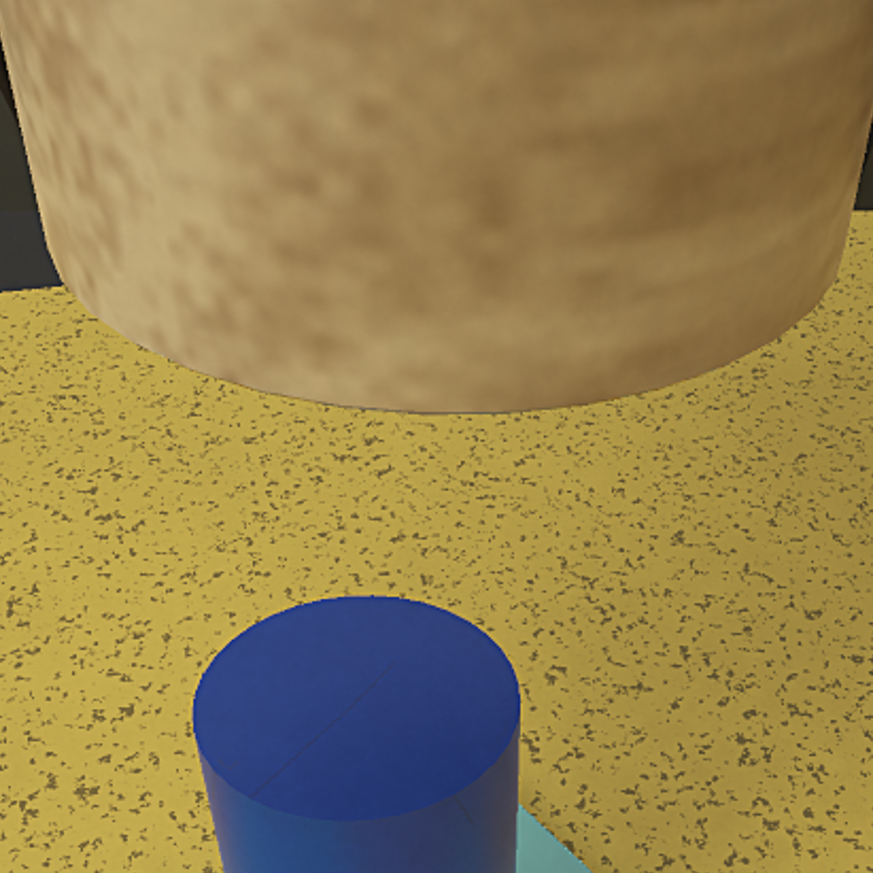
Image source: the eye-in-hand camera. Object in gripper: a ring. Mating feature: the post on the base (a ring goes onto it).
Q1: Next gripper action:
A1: Shift the ring 5.9 mm left and 8.0 mm towards the camera. Then push it straight on.

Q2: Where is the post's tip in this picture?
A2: [357, 698]

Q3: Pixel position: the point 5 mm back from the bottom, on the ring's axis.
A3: [449, 95]

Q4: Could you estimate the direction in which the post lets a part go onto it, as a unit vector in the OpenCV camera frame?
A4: [-0.01, 0.69, 0.72]

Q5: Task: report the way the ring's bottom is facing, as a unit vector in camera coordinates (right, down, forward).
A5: [-0.02, 0.69, 0.72]

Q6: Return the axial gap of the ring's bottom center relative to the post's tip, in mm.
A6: 23.6 mm

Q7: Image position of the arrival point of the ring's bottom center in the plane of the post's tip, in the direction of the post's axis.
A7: [456, 601]

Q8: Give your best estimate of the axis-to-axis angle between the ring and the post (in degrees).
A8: 1 deg
